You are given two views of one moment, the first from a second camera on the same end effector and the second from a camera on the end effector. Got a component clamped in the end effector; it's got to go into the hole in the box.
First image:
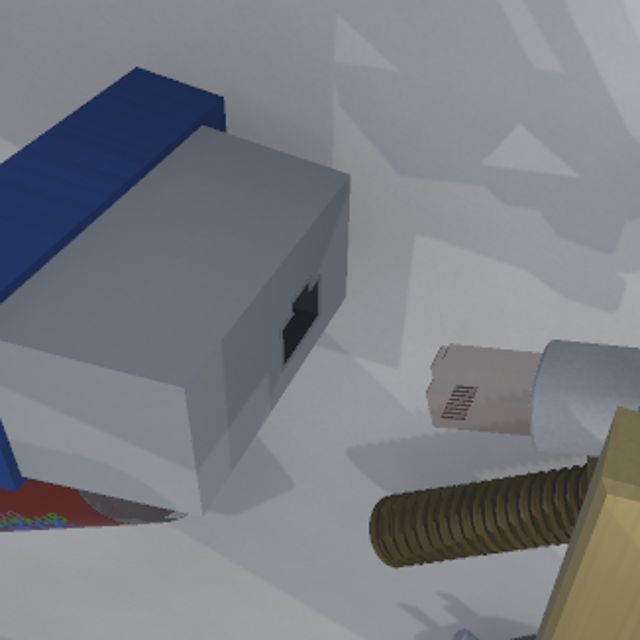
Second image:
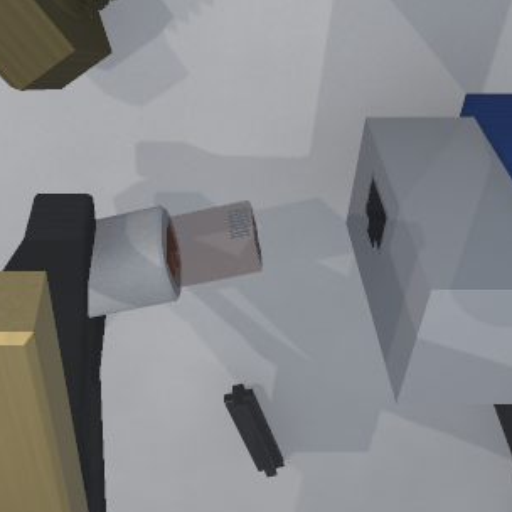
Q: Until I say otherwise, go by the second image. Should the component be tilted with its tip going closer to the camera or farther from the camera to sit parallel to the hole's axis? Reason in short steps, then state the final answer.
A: If it were straight, the component would be seen about 84° from end-on
It's seen about 94° from end-on
Its rear end leans 94 - 84 = 10° farther from the camera, so its tip points closer to the camera
=> farther
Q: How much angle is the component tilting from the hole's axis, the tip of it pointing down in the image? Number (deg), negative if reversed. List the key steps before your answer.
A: Tip at [255, 234]
20 mm back along its center line: [144, 257]
If it were straight, that would be at [139, 234]
The difference has a component of 23.5 px down in the image
At about 5.76 px/mm, that's 23.5 / 5.76 = 4.1 mm
Its rear end leans asin(4.1 / 20) = 12° that way, so its tip points up in the image
=> -12
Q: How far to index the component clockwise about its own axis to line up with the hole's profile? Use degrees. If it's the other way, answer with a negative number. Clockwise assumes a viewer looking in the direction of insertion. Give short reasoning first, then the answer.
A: Across its tip, its midline runs from [250, 215] to [260, 253]
Matched to the hole, that would run from [250, 214] to [260, 254]
So it's rolled about 2° clockwise
=> -2
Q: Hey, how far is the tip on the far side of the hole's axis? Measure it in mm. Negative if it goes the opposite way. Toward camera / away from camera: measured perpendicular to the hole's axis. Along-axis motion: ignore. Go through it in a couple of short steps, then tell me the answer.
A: The second image: tip at [255, 234], hole at [375, 213]
The first image: tip at [440, 384], hole at [301, 321]
Let g be the gap along the axis, d the offset away from the second image's camera, and s the offset downward in the second image
s ≈ 3.7 mm
In the second image it looks 19.8 mm out along the axis: 0.97 g + 0.26 d = 19.8
In the first image it looks 3.3 mm across the axis (down is positive): -0.99 d - 0.14 s = 3.3
Solving: g = 21.4 mm, d = -3.9 mm
=> -3.9
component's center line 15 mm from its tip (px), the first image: [542, 394]
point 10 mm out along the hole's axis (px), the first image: [372, 342]
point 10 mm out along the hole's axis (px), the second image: [319, 213]
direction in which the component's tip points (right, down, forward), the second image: [0.97, -0.19, -0.18]
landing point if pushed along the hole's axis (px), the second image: [381, 234]
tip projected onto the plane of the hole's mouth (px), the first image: [285, 341]
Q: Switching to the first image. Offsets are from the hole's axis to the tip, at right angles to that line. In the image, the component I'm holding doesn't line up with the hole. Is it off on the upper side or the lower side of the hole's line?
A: lower
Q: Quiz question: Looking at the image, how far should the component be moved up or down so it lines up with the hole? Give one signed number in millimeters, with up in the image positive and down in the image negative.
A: +3.3 mm
